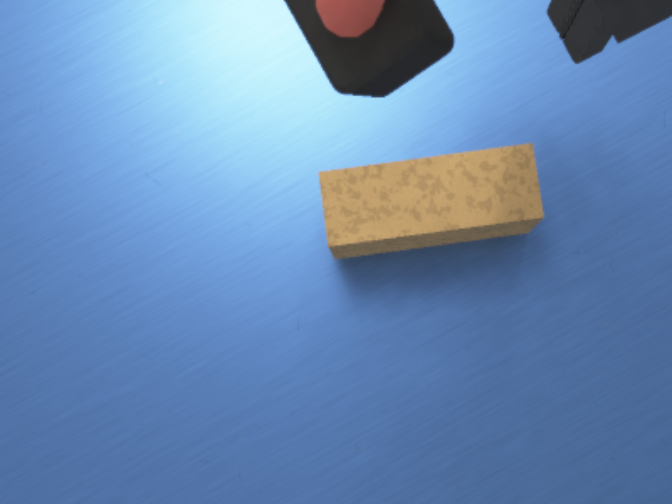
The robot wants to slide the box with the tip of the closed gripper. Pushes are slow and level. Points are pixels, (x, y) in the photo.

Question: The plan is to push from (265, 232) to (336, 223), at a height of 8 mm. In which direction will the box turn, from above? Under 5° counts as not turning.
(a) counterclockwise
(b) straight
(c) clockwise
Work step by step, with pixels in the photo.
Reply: In the photo, it goes mostly right.
The center of mass is at (428, 204). Projected to the push's height, it's at (427, 209).
The push's line passes through the center of mass.
Pushing right, through the center of mass, slides it with almost no turn.
Answer: b
